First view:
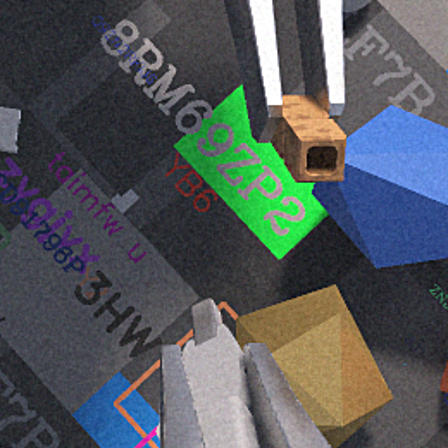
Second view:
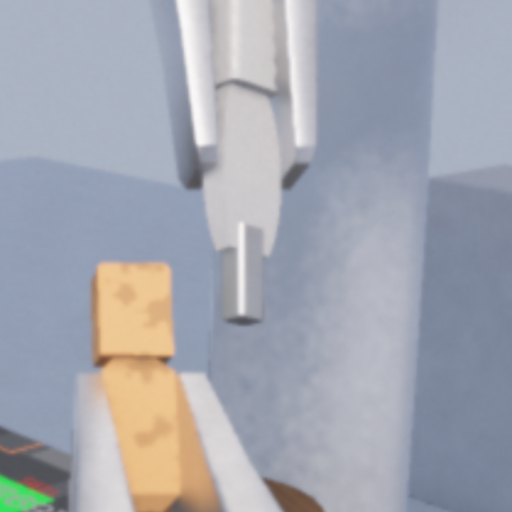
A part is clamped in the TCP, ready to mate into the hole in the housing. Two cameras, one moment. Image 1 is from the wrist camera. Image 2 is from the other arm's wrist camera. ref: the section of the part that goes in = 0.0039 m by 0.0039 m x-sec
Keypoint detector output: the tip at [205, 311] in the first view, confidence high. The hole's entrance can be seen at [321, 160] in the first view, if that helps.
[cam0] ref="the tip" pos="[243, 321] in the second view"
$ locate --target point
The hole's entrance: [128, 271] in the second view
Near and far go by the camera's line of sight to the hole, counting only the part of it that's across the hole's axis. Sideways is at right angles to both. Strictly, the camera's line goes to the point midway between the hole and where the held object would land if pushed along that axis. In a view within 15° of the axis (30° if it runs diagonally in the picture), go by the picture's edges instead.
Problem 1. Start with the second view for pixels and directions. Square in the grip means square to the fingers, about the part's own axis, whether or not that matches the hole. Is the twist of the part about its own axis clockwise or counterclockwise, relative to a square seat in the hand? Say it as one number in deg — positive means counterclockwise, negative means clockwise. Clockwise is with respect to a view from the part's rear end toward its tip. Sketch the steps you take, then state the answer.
Across its tip, its midline runs from [230, 317] to [255, 324]
Square in the fingers, that would run from [226, 319] to [259, 322]
So it's rolled about 30° counterclockwise
Answer: +30

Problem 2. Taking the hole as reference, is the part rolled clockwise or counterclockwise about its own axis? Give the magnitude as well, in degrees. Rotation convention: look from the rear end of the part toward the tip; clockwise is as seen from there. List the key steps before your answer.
Across its tip, its midline runs from [230, 317] to [255, 324]
Matched to the hole, that would run from [226, 319] to [259, 322]
So it's rolled about 30° counterclockwise
Answer: counterclockwise, 30°

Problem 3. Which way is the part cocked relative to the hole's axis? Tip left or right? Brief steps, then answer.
Tip at [243, 321]
30 mm back along its center line: [241, 86]
If it were straight, that would be at [227, 82]
The difference has a component of 14.4 px right
At about 8.17 px/mm, that's 14.4 / 8.17 = 1.8 mm
Its rear end leans asin(1.8 / 30) = 3° that way, so its tip points left
Answer: left

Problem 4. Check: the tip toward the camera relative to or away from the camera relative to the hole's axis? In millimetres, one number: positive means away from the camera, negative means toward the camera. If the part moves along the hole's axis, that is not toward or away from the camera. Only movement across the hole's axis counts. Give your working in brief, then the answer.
The second view: tip at [243, 321], hole at [128, 271]
The first view: tip at [205, 311], hole at [321, 160]
Let g be the gap along the axis, d the offset away from the second view's camera, and s the offset to the right in the second view
s ≈ 12.0 mm
In the second view it looks -6.1 mm out along the axis: 0.97 g - 0.24 d + 0.01 s = -6.1
In the first view it looks -27.9 mm across the axis (right is positive): -0.73 d - 0.68 s = -27.9
Solving: g = 0.3 mm, d = 27.0 mm
Answer: +27.0

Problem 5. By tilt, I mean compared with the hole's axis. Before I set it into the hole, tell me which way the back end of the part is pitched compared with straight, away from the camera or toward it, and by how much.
Away from the camera by 3°

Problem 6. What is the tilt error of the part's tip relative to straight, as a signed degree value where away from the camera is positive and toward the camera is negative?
-3°
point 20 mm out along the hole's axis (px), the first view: [359, 211]
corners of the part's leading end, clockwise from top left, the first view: [188, 307], [210, 296], [222, 315], [200, 325]
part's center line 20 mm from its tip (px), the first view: [216, 383]
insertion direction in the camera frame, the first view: [-0.02, -0.36, 0.93]
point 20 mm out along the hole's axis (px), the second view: [121, 87]
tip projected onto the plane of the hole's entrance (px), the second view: [243, 323]
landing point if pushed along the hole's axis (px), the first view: [205, 310]
